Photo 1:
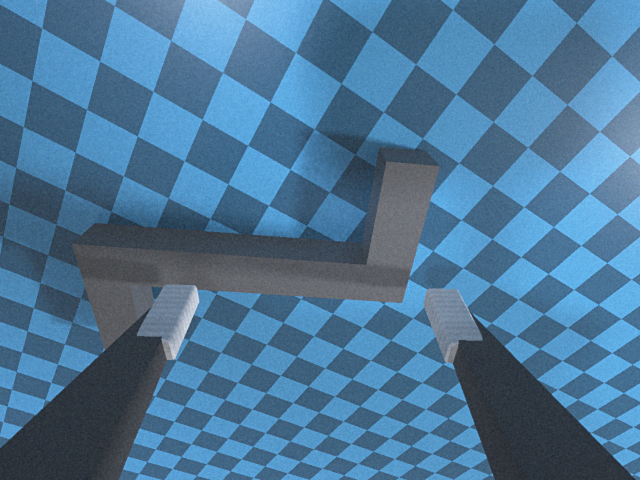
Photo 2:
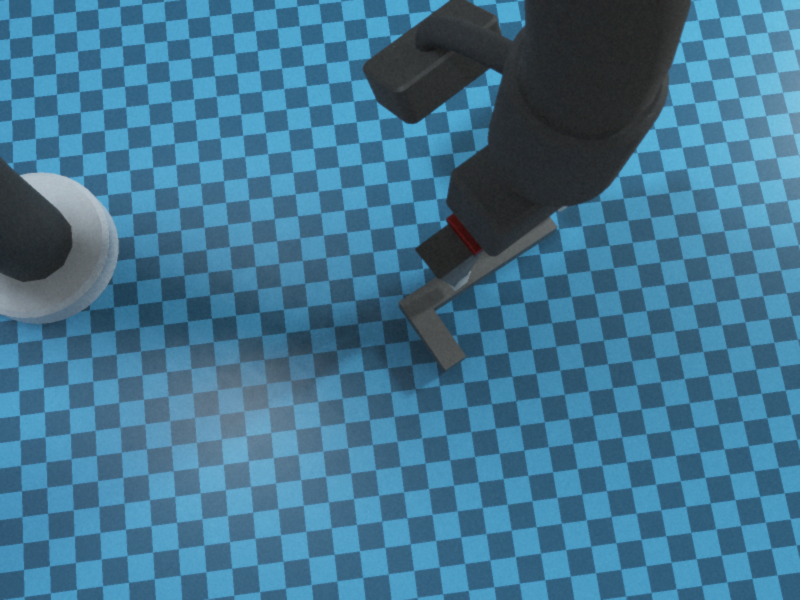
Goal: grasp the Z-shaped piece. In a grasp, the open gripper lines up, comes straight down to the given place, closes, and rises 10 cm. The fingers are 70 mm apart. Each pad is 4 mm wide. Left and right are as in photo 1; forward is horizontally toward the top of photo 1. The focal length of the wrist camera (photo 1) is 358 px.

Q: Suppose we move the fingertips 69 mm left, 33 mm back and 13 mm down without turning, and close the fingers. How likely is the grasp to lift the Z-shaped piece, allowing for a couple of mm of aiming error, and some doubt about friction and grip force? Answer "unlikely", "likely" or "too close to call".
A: likely

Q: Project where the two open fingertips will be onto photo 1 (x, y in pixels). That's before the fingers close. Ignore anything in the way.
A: (42, 340) and (225, 342)

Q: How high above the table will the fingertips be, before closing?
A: 8 mm

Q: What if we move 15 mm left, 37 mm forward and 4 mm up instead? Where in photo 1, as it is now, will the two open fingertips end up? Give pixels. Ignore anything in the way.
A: (104, 186) and (390, 192)

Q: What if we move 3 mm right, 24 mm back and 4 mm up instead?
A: (217, 356) and (426, 358)
